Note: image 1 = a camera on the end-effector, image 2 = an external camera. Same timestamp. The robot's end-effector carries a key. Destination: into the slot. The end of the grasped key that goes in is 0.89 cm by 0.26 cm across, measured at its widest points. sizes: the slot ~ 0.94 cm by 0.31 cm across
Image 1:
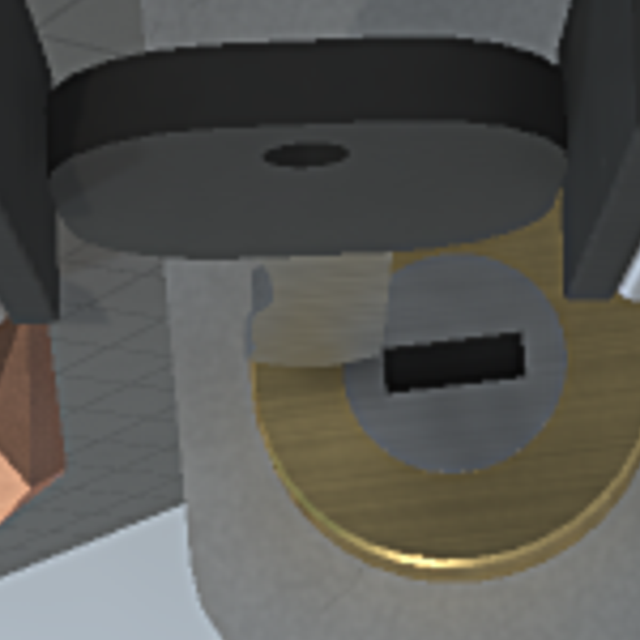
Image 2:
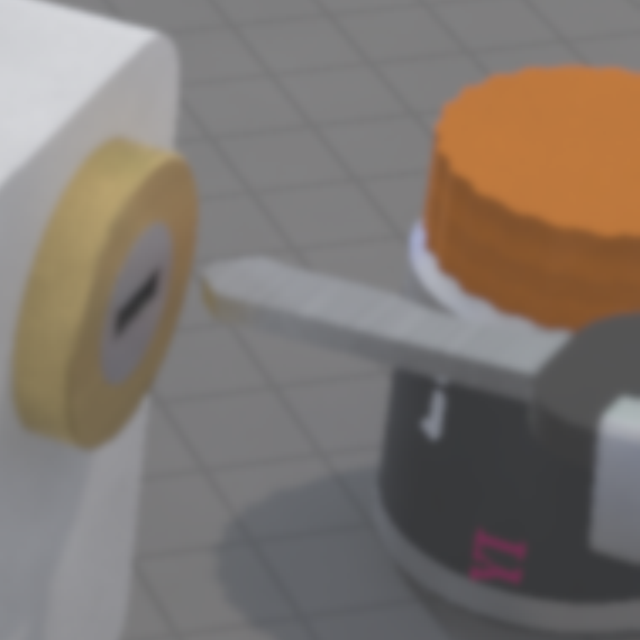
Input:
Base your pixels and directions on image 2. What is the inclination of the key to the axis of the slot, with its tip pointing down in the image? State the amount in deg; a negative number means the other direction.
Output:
+2

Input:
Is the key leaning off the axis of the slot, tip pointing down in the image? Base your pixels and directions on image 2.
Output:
yes

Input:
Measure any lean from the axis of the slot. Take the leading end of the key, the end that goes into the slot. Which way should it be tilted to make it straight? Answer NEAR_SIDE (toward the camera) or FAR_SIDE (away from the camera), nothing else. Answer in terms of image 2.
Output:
NEAR_SIDE

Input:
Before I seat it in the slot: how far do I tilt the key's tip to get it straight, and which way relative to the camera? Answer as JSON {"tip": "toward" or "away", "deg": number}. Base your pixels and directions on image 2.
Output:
{"tip": "toward", "deg": 7}

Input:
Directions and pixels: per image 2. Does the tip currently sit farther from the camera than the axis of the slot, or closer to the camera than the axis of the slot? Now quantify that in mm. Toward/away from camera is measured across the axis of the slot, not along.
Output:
8.3 mm farther

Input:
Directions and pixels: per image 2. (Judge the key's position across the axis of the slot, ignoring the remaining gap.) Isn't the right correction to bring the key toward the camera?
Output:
Yes

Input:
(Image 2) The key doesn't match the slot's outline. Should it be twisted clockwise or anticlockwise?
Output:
anticlockwise

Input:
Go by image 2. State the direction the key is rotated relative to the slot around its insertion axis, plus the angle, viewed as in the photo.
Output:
clockwise, 4°
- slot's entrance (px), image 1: (453, 363)
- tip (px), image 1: (312, 346)
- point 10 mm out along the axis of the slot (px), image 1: (448, 317)
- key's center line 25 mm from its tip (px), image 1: (309, 256)
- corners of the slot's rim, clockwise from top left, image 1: (381, 348), (522, 331), (526, 377), (385, 394)
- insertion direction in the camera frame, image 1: [0.12, 0.08, 0.99]
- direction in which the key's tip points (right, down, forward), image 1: [0.04, -0.02, 1.00]
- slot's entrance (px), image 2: (136, 303)
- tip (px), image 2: (208, 280)
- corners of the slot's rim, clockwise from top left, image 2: (159, 264), (156, 294), (112, 343), (115, 312)
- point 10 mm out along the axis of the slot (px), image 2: (242, 336)
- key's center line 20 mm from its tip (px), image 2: (415, 332)
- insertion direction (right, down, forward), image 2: [-0.86, -0.27, 0.44]
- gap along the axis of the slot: 3.1 mm
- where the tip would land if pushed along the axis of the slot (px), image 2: (176, 270)
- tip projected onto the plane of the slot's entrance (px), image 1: (316, 359)

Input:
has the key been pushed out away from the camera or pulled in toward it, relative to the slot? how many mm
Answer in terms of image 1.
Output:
pushed out away from the camera, 2.4 mm

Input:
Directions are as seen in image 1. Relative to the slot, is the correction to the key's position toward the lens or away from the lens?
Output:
Toward the lens
